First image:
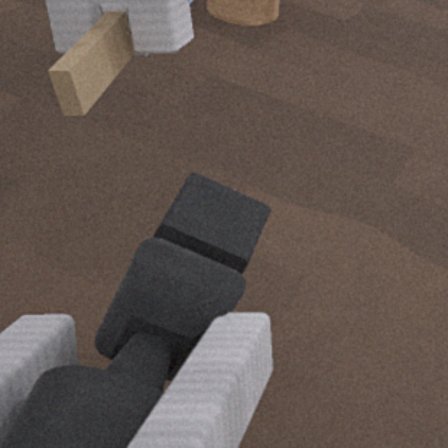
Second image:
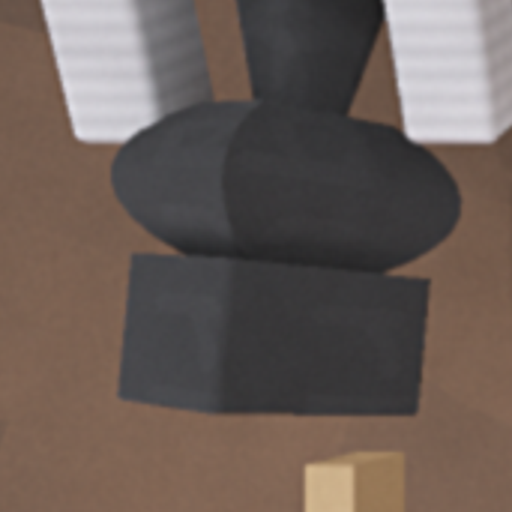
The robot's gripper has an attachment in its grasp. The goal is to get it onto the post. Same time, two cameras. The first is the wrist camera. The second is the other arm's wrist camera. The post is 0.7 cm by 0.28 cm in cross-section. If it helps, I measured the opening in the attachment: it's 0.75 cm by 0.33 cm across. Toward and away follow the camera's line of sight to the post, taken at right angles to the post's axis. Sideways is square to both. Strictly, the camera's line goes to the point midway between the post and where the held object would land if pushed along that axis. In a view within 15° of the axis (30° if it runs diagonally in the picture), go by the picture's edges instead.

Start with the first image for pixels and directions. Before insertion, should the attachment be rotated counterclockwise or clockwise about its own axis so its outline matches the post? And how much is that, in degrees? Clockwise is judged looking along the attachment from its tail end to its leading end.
31 degrees counterclockwise

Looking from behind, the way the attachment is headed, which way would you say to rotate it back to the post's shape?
Counterclockwise.

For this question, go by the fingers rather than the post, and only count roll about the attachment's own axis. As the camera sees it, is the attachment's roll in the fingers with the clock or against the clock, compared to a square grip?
with the clock

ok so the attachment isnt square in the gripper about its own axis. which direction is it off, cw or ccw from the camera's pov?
cw

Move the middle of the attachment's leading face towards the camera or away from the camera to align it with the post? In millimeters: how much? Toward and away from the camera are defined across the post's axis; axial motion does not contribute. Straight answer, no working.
8.4 mm towards

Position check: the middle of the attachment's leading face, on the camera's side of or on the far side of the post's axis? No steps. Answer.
far side

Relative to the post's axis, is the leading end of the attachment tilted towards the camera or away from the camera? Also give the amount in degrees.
5 degrees towards

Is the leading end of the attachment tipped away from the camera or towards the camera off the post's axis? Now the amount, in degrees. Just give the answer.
5 degrees towards
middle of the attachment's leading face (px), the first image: [213, 222]
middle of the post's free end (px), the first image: [66, 93]
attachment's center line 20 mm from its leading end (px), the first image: [156, 335]
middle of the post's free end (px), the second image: [356, 458]
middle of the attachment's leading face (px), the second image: [273, 408]
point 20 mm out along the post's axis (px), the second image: [353, 119]
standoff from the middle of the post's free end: 1.1 mm
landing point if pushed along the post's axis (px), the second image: [273, 422]
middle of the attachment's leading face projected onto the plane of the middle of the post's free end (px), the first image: [215, 217]

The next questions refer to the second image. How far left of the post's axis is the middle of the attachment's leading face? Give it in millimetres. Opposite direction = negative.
4.9

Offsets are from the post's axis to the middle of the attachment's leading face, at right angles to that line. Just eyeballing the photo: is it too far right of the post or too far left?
It's too far left.
